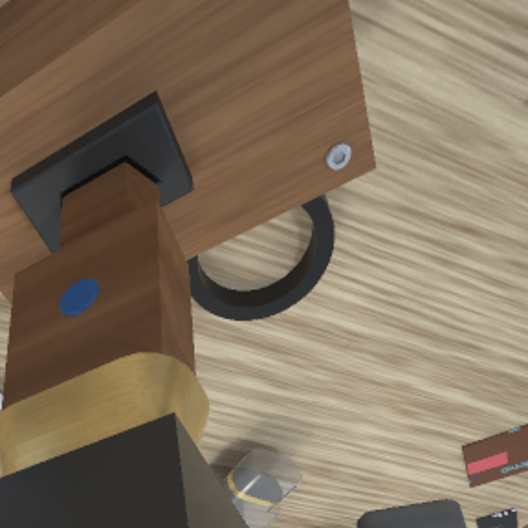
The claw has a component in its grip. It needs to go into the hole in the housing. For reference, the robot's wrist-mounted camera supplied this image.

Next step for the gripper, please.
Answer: It's lined up and straight, so slide it straight in.
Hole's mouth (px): [102, 192]
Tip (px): [102, 194]
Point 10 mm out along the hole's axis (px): [102, 227]

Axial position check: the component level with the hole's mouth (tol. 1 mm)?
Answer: Yes
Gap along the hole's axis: 0.0005 m
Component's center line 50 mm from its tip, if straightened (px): [101, 411]
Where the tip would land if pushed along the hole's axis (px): [102, 192]
